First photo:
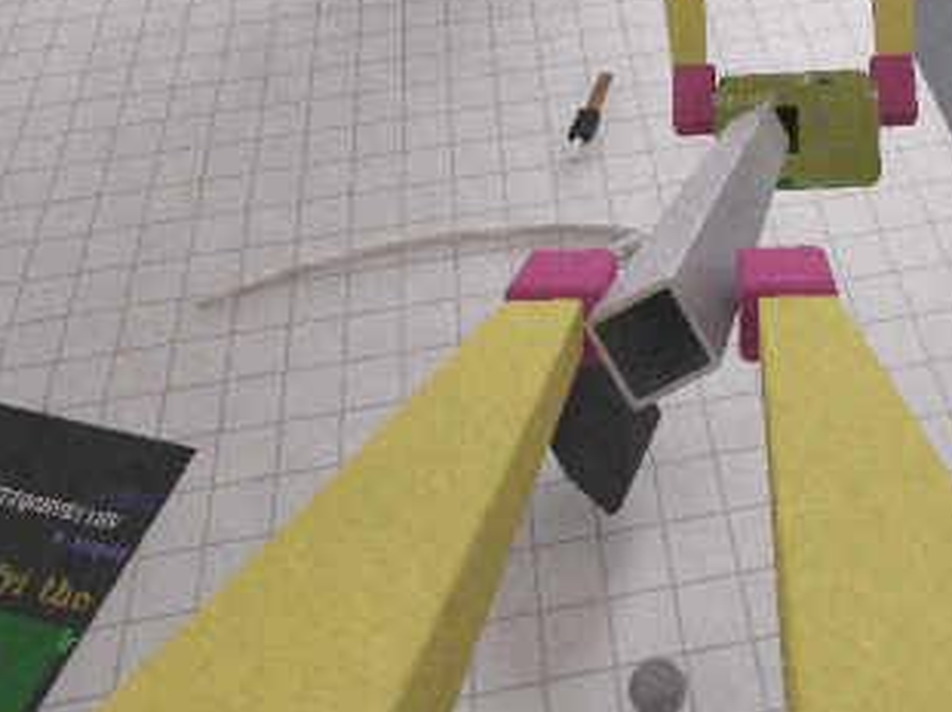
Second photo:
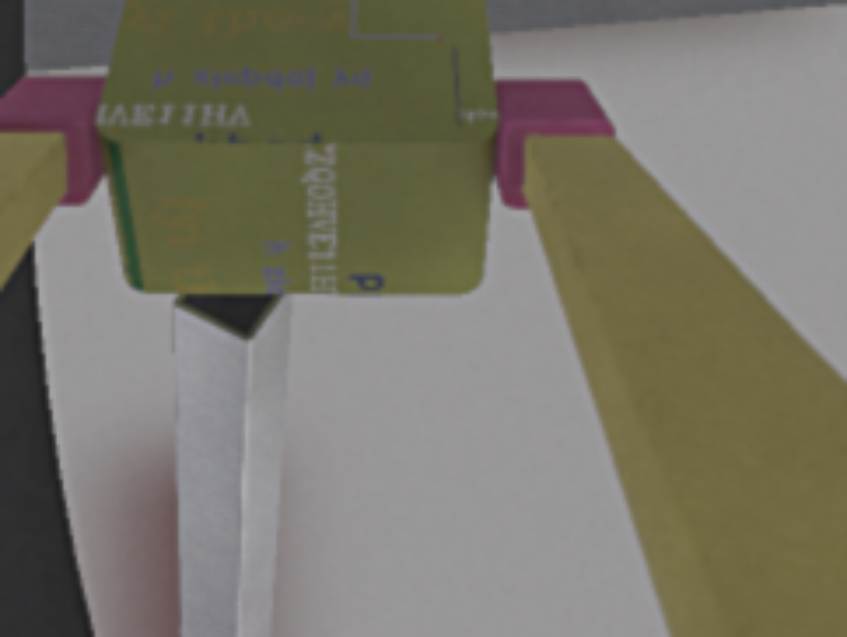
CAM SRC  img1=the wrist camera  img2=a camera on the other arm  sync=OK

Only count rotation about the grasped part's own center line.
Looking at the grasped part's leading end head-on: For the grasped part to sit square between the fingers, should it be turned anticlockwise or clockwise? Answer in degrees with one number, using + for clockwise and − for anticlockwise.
-29
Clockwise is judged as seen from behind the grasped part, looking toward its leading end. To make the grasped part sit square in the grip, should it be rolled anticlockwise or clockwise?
clockwise
